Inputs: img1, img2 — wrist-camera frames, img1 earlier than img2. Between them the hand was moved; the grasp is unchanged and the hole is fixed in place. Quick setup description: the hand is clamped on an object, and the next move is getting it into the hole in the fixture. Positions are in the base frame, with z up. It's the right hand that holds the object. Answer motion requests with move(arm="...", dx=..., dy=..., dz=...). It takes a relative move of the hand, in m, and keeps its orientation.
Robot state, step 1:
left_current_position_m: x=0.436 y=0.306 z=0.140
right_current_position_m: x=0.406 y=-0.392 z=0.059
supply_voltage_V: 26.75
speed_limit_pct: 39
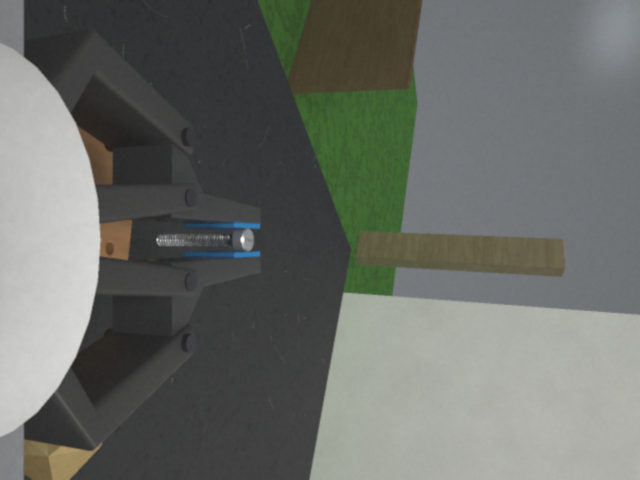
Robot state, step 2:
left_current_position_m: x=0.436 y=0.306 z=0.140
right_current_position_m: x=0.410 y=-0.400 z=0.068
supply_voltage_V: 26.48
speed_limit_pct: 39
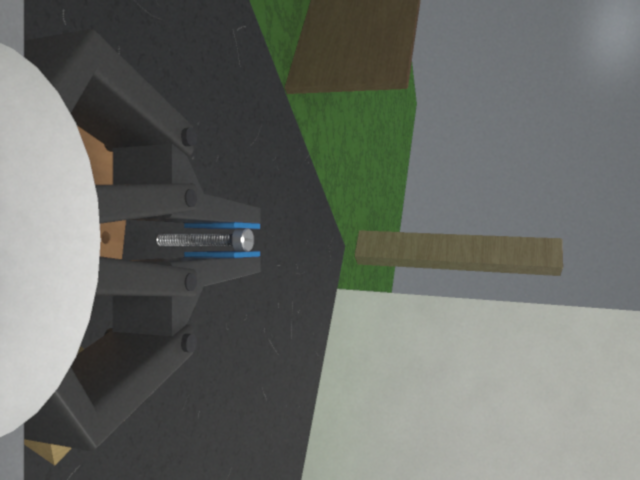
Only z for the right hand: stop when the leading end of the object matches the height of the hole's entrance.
move(arm="right", dx=0.000, dy=0.000, dz=-0.019)
